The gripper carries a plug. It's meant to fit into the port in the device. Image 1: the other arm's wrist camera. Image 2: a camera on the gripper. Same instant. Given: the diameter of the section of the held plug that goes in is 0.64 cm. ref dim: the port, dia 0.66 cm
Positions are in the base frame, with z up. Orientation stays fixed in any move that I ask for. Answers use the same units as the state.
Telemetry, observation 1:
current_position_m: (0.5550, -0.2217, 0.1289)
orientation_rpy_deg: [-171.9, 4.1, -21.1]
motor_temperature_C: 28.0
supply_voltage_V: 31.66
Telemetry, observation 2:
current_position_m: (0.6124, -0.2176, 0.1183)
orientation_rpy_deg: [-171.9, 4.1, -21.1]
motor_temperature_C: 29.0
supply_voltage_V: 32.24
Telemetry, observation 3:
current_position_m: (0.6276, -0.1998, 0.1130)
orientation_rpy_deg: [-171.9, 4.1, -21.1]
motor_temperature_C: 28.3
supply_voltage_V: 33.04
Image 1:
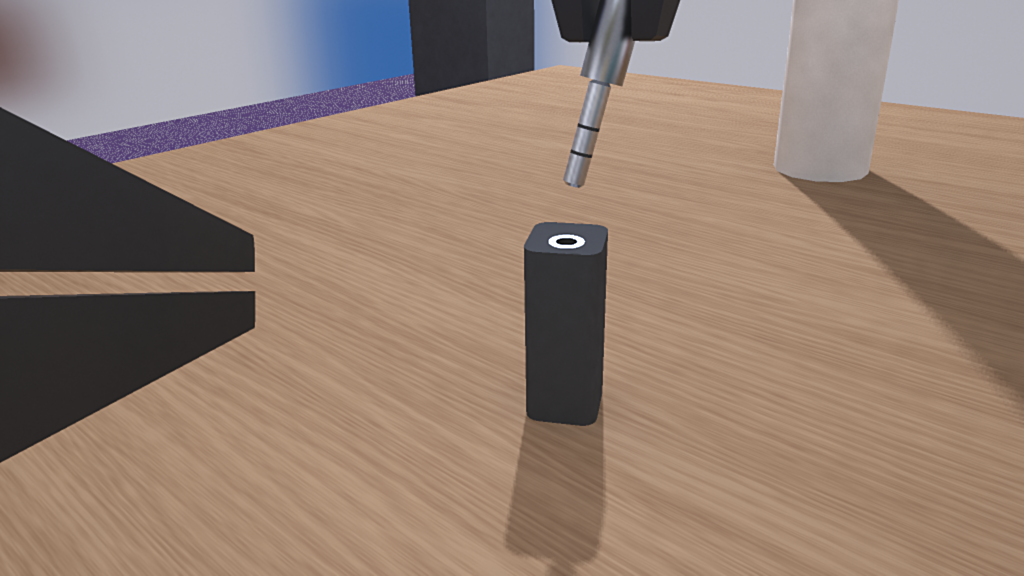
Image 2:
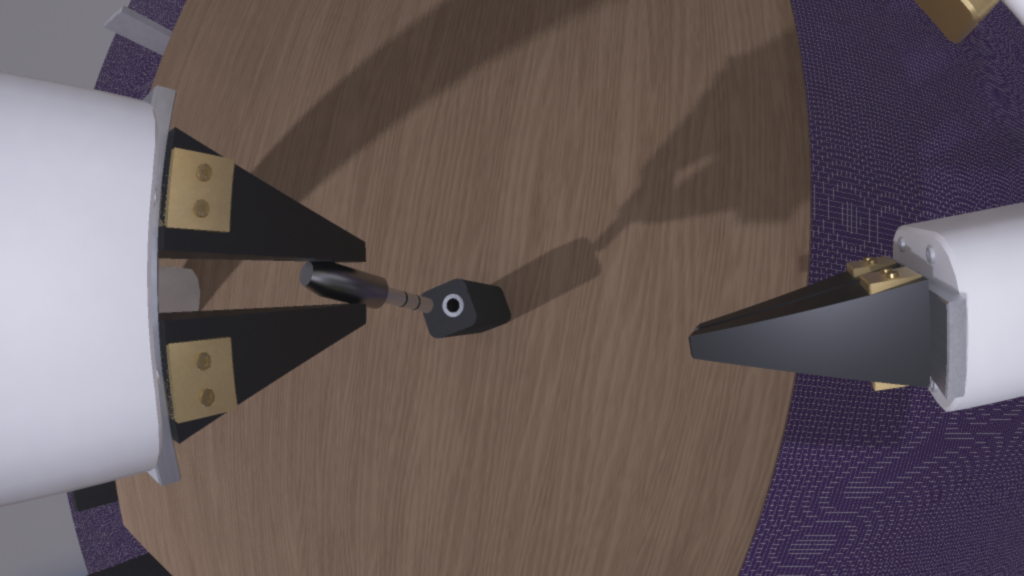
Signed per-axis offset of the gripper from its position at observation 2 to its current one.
(0.0152, 0.0178, -0.0053)

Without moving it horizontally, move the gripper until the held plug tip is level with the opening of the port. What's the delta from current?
(0.0000, 0.0000, -0.0158)
